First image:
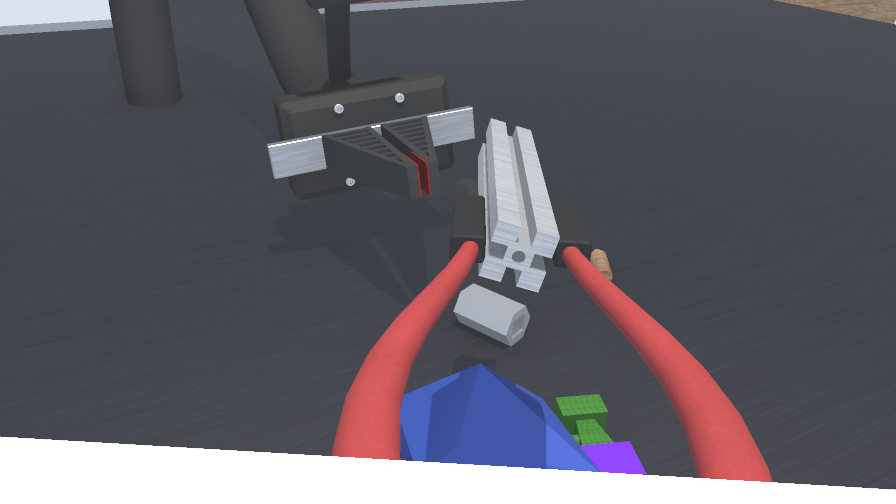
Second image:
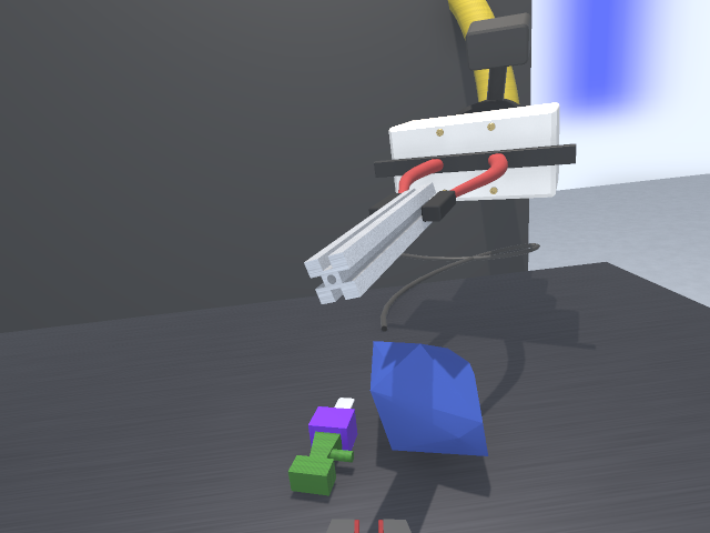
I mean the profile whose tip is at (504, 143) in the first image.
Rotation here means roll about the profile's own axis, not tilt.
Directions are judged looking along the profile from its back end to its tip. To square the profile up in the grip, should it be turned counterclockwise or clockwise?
Counterclockwise

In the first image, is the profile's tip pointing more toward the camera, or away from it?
Away
